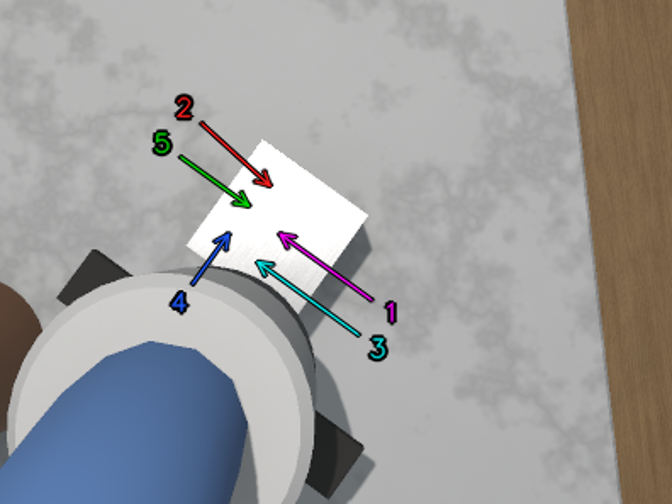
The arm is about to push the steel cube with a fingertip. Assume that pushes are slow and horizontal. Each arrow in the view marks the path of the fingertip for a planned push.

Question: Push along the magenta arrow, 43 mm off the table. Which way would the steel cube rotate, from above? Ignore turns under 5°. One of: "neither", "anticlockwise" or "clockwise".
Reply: neither
